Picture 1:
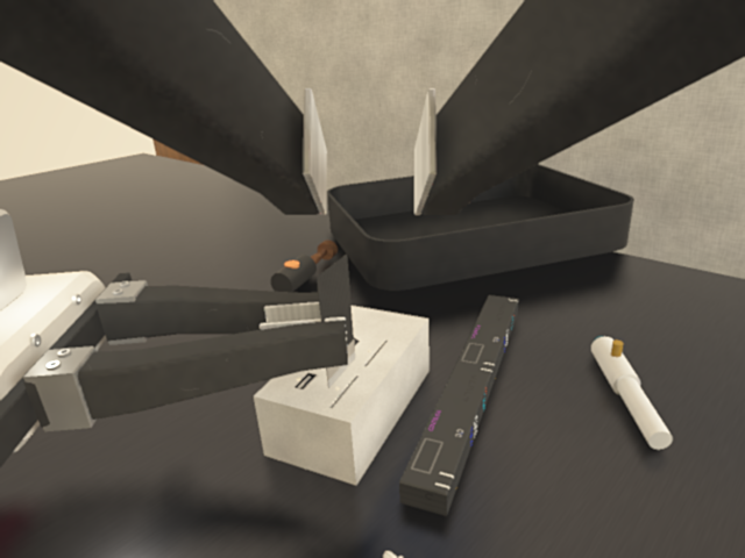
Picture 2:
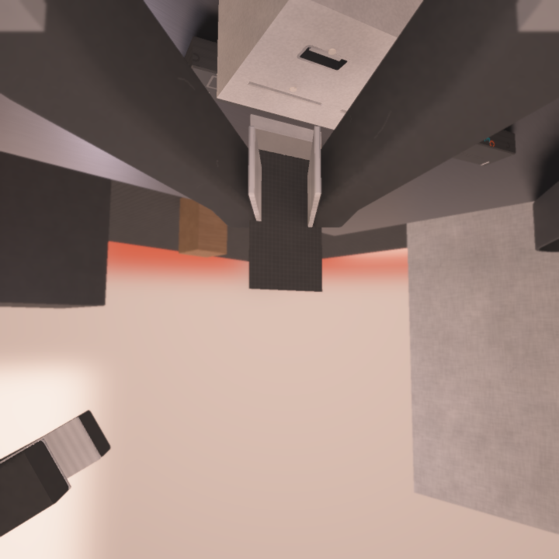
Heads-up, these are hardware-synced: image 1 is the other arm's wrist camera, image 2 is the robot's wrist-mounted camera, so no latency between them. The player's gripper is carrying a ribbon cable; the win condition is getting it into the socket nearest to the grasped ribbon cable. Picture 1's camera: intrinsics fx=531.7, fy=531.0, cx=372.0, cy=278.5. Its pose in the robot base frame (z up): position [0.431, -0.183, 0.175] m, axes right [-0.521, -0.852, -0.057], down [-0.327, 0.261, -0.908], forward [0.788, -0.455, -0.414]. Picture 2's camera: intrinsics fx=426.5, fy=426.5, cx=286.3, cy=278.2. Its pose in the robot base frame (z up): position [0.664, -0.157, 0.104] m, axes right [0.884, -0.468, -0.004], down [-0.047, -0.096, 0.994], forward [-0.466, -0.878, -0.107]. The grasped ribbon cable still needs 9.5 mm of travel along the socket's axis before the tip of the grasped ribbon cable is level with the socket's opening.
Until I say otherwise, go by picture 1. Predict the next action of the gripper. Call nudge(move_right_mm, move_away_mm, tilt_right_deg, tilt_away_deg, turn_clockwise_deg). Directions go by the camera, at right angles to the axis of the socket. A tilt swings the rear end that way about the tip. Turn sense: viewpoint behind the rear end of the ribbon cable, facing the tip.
nudge(0.2, -0.1, 0, 0, 0)
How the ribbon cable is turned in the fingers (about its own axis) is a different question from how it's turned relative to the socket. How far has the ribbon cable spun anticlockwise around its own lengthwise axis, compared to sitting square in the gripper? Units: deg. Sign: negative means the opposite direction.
-29
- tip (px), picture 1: (342, 372)
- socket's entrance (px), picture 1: (344, 390)
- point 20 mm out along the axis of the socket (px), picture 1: (341, 352)
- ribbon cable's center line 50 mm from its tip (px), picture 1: (332, 266)
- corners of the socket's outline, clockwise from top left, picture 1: (356, 374), (358, 375), (332, 407), (329, 407)
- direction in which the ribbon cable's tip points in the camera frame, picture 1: [0.06, 0.91, 0.41]
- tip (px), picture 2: (287, 123)
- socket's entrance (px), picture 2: (286, 94)
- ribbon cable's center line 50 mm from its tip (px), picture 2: (287, 288)
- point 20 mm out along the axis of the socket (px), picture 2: (286, 157)
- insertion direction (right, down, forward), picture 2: [0.00, -0.99, 0.11]
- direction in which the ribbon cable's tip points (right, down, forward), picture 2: [0.00, -0.99, 0.11]
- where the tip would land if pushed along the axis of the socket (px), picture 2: (287, 94)
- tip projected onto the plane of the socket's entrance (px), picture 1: (344, 390)
